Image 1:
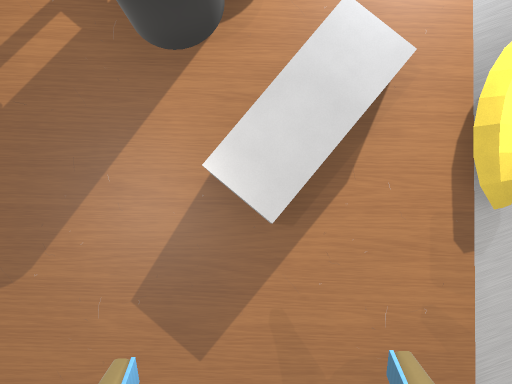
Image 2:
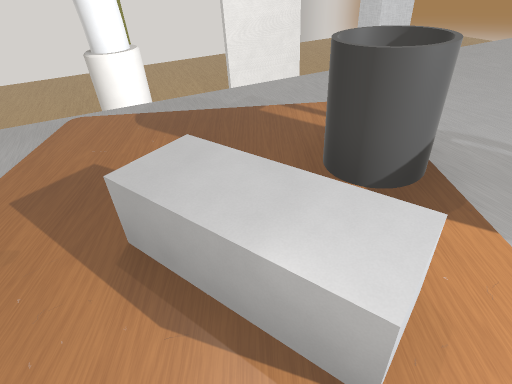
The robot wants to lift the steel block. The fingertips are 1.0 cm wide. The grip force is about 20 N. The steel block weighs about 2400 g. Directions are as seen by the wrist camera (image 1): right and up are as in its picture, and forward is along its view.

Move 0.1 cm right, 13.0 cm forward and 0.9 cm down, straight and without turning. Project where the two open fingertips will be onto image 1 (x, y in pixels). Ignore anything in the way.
[197, 294] and [322, 291]

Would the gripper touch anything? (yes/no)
no

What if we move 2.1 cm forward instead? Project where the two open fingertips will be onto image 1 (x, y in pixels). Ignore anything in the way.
[154, 344] and [369, 338]

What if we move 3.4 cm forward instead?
[161, 332] and [360, 327]

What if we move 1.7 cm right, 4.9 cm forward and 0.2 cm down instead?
[208, 326] and [391, 321]
